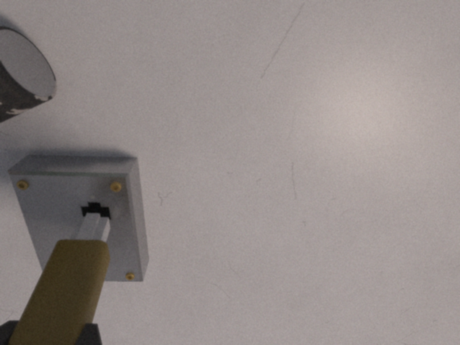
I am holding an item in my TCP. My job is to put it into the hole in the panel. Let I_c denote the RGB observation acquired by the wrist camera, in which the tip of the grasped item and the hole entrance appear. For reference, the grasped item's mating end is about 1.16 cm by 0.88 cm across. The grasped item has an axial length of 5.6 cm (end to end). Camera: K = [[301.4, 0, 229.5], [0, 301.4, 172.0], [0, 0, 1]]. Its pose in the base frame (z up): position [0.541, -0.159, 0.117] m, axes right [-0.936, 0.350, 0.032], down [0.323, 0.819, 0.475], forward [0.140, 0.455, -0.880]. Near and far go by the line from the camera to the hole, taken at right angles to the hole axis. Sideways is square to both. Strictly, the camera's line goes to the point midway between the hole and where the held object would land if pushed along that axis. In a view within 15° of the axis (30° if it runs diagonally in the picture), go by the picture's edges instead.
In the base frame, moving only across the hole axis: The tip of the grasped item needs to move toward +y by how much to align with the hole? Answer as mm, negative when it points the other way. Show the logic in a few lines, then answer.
Move to the right ≈ -1.6 mm, along [-0.57, 0.82, 0.00]
Move further from the camera ≈ -2.1 mm, along [0.82, 0.57, 0.00]
y: -1.6 × 0.82 + -2.1 × 0.57 = -2.5 mm
Answer: -2.5
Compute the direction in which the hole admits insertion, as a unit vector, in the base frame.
[0.00, 0.00, -1.00]
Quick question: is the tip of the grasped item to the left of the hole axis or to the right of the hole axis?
Right
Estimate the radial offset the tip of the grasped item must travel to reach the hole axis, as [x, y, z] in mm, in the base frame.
[-0.7, -2.5, 0.0]
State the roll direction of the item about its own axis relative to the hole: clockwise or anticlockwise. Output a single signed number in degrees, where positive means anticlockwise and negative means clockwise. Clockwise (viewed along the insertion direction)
-4
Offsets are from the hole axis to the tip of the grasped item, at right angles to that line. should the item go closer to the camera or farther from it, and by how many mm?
closer to the camera, 2.1 mm
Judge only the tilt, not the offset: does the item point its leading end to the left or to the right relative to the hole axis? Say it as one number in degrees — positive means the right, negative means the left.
-7
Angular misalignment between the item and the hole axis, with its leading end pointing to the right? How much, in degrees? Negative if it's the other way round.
-7
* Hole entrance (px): (96, 213)
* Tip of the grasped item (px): (95, 222)
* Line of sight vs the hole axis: 41°
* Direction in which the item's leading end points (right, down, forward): [-0.08, -0.60, 0.79]
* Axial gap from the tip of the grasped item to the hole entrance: 2.9 mm
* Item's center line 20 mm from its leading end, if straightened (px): (75, 255)
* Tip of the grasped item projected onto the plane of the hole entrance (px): (97, 217)
